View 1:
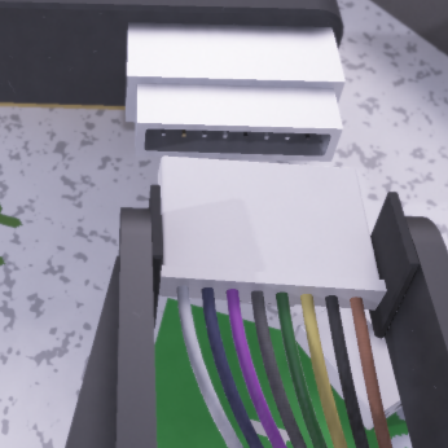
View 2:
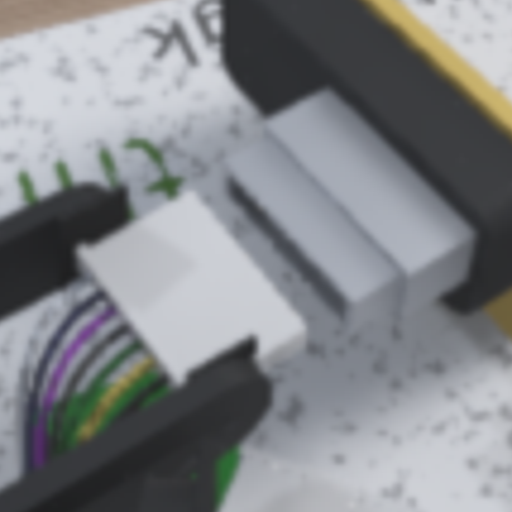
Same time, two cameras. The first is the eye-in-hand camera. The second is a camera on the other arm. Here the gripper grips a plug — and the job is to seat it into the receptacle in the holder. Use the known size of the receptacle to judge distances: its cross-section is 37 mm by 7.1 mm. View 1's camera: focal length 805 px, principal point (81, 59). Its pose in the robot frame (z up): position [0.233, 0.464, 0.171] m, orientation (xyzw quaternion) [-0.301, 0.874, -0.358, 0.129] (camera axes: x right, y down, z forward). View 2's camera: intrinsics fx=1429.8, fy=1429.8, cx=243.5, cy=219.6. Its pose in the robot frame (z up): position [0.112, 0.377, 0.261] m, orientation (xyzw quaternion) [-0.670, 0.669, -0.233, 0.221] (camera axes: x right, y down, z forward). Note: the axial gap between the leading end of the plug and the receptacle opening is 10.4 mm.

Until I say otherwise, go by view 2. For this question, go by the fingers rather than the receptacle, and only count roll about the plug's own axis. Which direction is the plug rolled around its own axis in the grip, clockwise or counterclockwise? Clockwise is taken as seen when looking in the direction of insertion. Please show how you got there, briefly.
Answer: Across its leading end, its midline runs from (191, 198) to (307, 337)
Square in the fingers, that would run from (191, 201) to (307, 334)
So it's rolled about 3° clockwise
Answer: Clockwise
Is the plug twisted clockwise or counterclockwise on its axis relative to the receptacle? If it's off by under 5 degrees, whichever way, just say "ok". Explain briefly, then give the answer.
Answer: Across its leading end, its midline runs from (191, 198) to (307, 337)
Matched to the receptacle, that would run from (191, 201) to (307, 334)
So it's rolled about 3° clockwise
Answer: ok
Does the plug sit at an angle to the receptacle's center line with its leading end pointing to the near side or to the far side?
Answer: Near side
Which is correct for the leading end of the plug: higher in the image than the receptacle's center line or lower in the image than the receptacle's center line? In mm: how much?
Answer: Higher, 0.3 mm
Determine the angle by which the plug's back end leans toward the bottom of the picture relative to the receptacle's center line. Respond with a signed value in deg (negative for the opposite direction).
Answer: 1
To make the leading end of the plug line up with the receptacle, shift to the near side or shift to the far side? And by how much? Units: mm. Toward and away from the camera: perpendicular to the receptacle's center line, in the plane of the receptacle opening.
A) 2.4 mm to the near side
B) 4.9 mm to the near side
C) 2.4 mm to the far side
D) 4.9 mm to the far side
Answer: D
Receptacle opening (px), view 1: (236, 142)
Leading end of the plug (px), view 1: (255, 171)
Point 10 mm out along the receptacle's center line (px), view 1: (240, 182)
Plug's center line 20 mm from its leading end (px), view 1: (266, 267)
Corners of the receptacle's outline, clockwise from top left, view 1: (145, 128), (332, 134), (324, 156), (144, 150)
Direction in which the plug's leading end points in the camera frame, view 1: [0.05, -0.74, 0.67]
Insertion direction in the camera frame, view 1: [0.05, -0.71, 0.70]
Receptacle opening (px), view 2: (285, 245)
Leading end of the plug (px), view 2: (247, 265)
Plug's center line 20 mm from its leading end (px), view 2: (157, 320)
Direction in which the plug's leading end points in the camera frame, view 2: [0.81, -0.48, 0.33]
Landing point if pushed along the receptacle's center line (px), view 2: (293, 239)
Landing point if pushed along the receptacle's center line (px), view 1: (250, 129)
